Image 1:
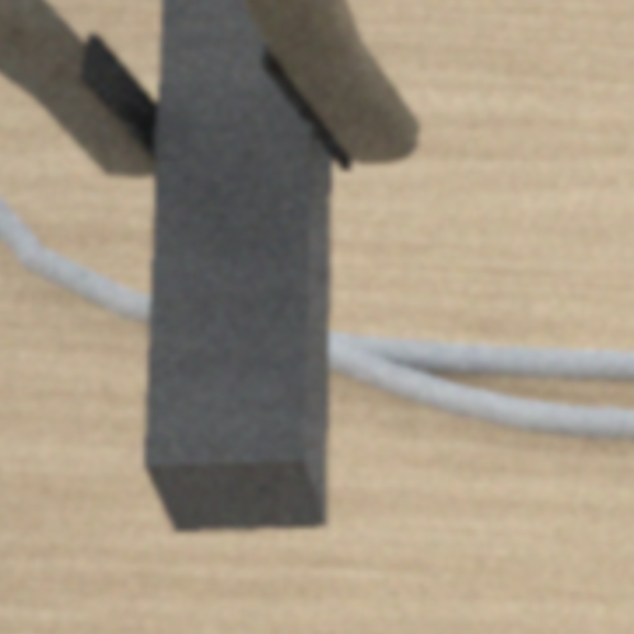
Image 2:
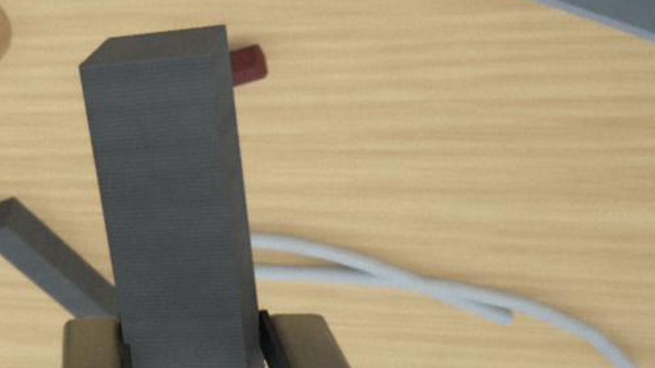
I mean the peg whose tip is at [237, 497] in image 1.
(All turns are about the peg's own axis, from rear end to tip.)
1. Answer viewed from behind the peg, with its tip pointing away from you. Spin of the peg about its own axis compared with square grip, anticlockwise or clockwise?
anticlockwise

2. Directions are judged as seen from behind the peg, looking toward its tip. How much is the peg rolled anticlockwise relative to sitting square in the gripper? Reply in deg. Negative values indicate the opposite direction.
15
